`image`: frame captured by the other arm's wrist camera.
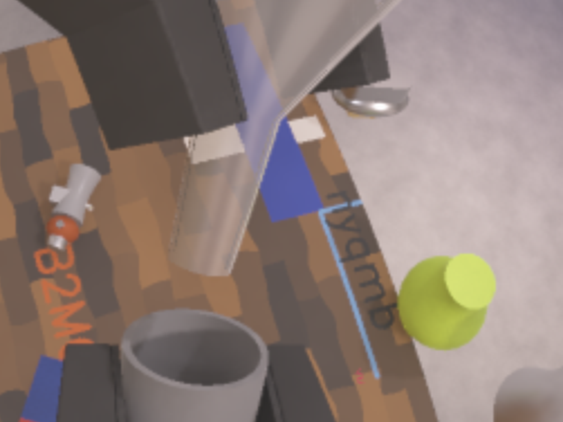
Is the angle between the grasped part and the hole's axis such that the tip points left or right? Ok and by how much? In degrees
left, 8°

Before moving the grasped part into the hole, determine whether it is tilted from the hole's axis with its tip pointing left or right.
left

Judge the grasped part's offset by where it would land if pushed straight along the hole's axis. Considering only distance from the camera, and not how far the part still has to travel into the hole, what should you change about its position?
Move it closer to the camera

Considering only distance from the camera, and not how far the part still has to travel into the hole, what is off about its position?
It is too far from the camera

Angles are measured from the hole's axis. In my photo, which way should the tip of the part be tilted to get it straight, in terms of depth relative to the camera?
Away from the camera
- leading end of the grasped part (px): (199, 263)
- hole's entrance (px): (195, 346)
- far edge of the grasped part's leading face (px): (199, 254)
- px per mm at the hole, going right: 5.7
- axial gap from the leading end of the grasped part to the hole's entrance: 15.0 mm
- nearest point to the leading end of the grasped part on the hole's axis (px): (206, 268)
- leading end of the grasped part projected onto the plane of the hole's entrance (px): (189, 340)
